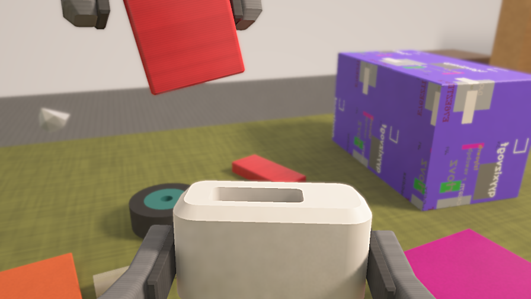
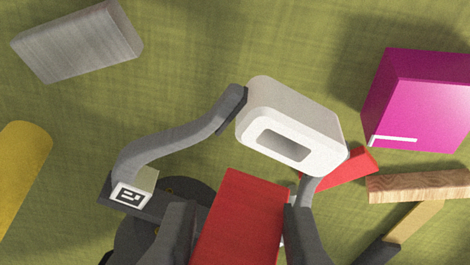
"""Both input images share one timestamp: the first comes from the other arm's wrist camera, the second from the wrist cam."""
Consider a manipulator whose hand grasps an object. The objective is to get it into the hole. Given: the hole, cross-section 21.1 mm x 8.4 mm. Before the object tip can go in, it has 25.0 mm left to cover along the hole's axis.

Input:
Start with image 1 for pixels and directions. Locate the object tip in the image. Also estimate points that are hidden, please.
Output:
[198, 82]

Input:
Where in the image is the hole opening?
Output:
[256, 194]

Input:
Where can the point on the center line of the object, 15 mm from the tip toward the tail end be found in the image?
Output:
[178, 9]

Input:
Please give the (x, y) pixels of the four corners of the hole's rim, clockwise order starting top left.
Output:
[213, 186], [301, 188], [304, 202], [207, 200]

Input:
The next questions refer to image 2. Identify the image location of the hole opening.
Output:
[283, 146]

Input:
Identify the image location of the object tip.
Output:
[256, 184]

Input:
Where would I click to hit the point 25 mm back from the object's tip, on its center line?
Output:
[236, 253]

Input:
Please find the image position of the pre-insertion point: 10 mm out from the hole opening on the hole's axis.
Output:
[285, 165]

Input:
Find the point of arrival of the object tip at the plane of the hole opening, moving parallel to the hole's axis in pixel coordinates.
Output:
[255, 131]

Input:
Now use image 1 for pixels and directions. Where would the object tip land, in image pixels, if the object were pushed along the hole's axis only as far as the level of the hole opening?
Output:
[201, 192]

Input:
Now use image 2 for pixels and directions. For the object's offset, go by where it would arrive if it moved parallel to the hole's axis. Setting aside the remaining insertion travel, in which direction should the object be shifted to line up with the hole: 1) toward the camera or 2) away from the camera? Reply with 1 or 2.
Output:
2

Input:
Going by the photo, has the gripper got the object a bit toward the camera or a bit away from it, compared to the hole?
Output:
A bit toward the camera, 8 mm.

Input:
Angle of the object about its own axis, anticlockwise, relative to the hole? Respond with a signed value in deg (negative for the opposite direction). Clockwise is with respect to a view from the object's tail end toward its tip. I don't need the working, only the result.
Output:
+18

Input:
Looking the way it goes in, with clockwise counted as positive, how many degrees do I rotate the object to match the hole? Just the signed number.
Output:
+18

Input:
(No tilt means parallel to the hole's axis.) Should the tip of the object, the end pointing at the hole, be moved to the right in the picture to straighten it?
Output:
No

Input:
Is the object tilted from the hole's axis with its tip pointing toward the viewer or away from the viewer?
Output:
away

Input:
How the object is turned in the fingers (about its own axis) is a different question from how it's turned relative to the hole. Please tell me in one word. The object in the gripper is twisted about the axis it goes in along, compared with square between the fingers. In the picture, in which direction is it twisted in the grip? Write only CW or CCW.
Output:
CW

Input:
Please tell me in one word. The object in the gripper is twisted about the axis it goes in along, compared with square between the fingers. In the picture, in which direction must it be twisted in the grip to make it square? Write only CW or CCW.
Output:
CCW
